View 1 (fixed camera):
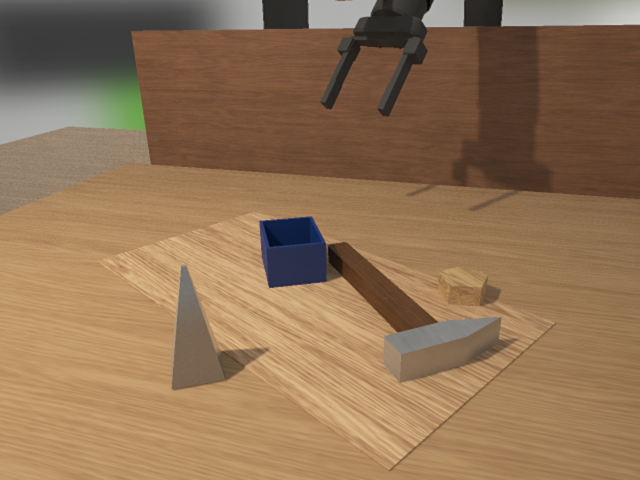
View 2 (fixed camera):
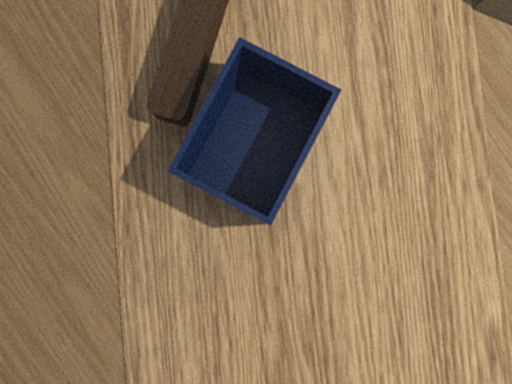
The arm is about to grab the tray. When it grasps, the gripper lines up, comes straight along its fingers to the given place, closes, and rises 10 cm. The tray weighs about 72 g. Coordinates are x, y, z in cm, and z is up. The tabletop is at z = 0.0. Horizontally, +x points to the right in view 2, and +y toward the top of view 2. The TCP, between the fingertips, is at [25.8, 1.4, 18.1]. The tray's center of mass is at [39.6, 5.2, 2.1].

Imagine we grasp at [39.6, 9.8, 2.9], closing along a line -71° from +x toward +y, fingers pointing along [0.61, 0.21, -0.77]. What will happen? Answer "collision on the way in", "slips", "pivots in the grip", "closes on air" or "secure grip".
secure grip
